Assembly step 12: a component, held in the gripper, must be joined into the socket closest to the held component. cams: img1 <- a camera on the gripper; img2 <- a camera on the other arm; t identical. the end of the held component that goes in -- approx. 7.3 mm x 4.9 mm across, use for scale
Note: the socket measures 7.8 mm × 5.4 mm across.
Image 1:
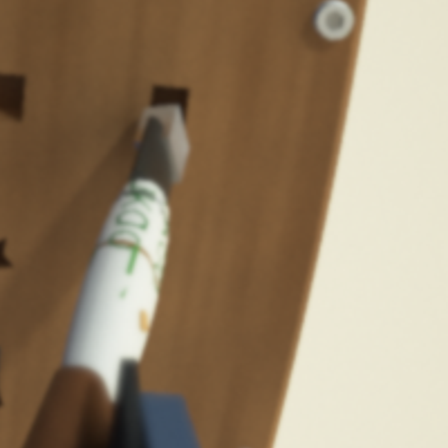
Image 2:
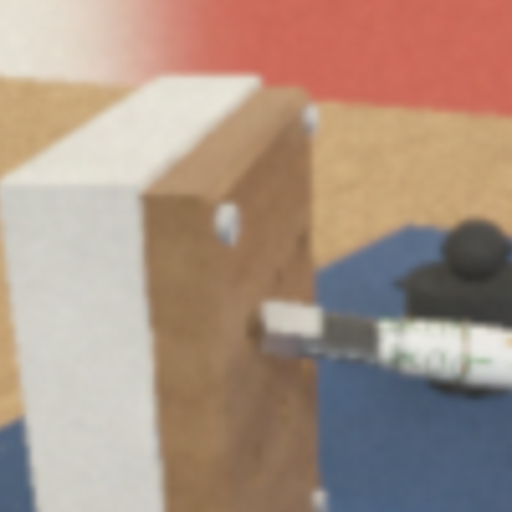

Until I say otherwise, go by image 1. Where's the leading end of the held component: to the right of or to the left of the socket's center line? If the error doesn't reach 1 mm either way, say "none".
none
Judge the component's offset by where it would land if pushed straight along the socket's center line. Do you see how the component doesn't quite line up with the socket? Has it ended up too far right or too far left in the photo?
It's ended up too far left.
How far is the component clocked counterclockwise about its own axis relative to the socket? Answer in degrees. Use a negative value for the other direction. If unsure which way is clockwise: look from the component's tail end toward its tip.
20
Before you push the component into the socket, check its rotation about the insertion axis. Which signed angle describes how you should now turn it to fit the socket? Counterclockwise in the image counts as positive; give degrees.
-20°
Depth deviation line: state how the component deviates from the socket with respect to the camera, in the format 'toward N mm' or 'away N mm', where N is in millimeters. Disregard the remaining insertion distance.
away 1.6 mm
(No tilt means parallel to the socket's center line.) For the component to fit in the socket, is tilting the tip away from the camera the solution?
Yes
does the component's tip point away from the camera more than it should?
no
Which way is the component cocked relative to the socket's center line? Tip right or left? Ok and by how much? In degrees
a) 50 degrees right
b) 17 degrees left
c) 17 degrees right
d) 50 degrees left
c
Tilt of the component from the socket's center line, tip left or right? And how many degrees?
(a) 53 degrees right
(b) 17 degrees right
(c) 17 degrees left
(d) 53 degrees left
b
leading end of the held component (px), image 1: (167, 126)
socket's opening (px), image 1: (168, 112)
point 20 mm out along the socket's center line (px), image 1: (182, 158)
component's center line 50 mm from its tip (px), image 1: (95, 374)
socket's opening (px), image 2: (251, 329)
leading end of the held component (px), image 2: (262, 326)
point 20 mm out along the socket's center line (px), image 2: (373, 333)
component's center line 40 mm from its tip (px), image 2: (494, 358)
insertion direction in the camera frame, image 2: [-0.99, -0.05, 0.15]
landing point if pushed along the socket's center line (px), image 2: (253, 326)
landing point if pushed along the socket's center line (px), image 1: (166, 123)
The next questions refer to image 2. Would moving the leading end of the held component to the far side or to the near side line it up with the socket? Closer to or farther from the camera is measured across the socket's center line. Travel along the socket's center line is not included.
near side
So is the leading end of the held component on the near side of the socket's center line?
no
